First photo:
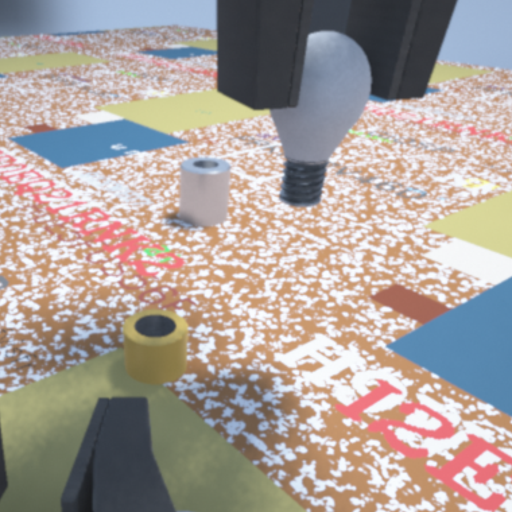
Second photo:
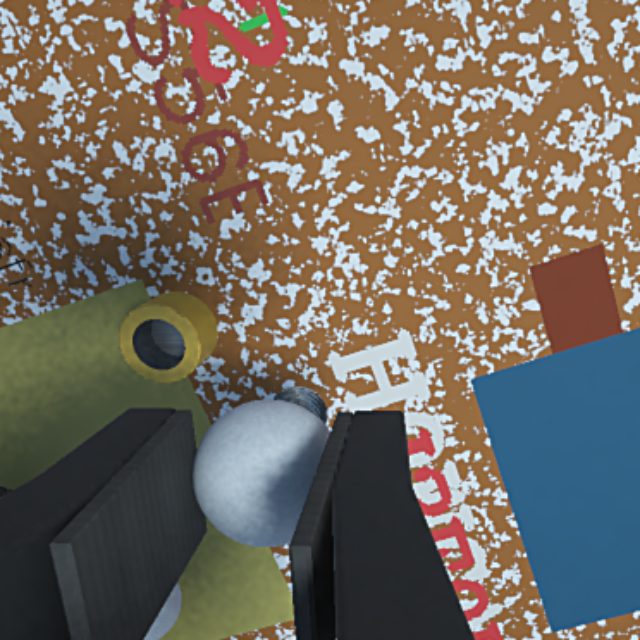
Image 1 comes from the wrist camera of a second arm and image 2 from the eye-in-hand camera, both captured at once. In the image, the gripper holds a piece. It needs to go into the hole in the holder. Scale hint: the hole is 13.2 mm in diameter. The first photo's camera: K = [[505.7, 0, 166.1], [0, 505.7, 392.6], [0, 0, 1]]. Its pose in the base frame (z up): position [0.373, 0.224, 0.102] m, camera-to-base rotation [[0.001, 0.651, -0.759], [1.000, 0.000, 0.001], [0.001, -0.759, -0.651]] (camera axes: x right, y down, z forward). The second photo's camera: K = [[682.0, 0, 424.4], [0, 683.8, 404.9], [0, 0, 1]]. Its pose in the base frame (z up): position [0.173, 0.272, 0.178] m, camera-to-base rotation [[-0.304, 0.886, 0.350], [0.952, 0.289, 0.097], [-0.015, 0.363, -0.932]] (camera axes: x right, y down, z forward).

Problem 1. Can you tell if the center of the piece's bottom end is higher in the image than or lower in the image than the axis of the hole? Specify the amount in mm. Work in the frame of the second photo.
3.6 mm lower
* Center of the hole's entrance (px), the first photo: [155, 325]
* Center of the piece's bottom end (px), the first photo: [299, 200]
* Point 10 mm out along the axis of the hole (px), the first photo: [154, 297]
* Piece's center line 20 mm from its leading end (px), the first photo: [312, 121]
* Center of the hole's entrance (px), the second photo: [158, 344]
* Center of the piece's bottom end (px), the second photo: [299, 412]
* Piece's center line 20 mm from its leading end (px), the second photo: [278, 455]
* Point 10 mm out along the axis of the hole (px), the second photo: [142, 356]
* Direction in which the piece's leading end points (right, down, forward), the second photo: [0.02, -0.36, 0.93]
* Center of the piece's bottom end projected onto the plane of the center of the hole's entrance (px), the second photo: [325, 359]
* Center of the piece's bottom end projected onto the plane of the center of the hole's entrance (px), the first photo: [280, 310]
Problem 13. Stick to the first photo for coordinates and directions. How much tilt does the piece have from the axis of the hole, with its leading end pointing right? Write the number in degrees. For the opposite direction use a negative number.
0
